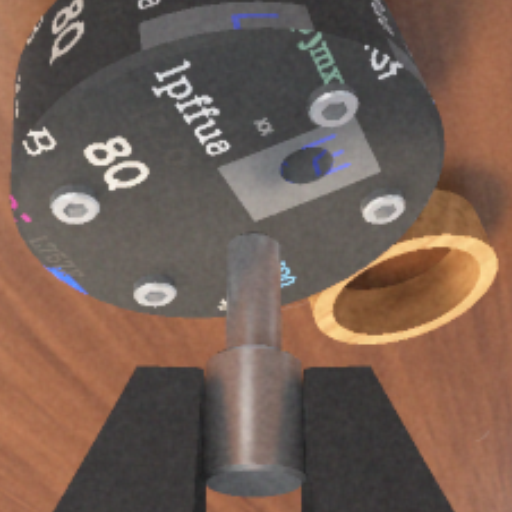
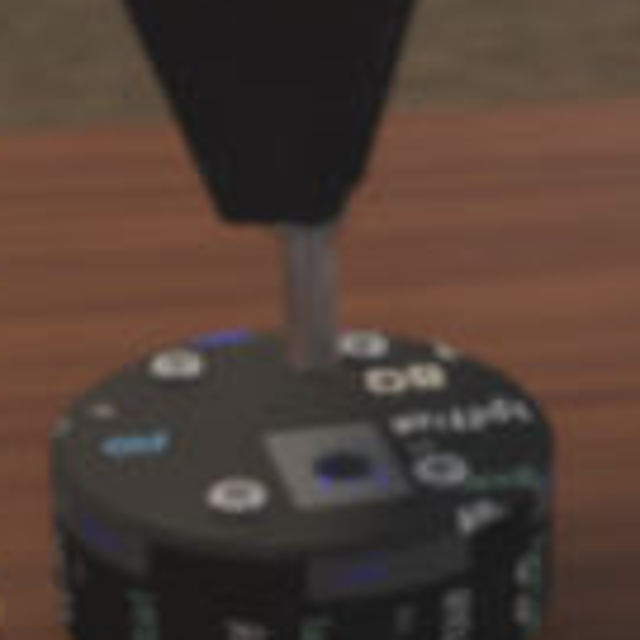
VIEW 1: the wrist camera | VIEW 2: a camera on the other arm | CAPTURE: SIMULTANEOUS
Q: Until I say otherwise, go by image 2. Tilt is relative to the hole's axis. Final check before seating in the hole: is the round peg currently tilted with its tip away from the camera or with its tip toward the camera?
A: It is tilted with its tip 10° toward the camera.
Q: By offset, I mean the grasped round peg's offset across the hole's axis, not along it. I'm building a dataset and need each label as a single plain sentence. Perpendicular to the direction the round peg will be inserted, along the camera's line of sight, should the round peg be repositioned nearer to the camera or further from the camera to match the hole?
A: It should be repositioned nearer to the camera.
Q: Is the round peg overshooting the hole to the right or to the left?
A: left
